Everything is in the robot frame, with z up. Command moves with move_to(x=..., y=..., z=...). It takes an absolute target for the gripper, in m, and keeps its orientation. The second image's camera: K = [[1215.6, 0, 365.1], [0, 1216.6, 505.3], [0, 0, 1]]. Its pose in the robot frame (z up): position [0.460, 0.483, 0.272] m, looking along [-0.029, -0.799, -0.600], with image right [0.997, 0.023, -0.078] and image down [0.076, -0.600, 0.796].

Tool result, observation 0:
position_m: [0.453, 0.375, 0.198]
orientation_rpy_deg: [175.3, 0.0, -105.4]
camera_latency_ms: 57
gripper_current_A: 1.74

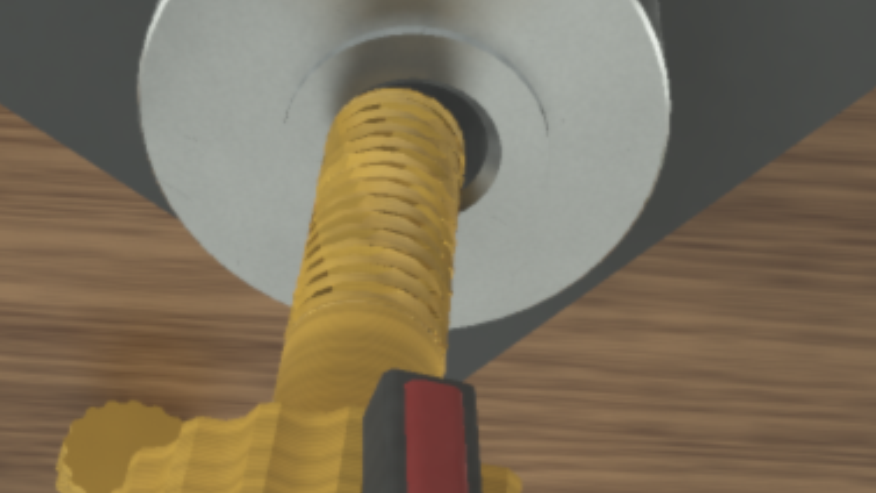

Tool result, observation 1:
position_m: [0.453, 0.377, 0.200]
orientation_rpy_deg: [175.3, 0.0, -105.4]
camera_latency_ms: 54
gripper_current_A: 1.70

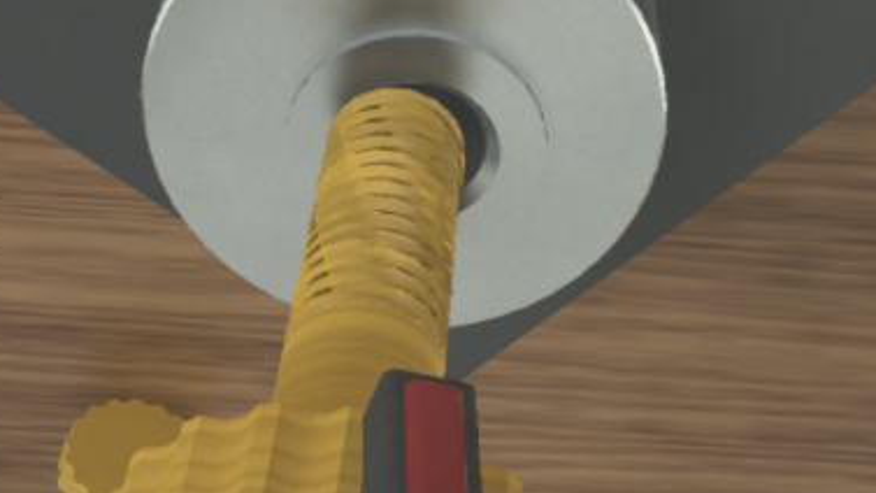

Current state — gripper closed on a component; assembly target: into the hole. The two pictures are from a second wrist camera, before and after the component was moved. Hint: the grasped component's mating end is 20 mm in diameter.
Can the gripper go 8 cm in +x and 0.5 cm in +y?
move_to(x=0.533, y=0.382, z=0.200)
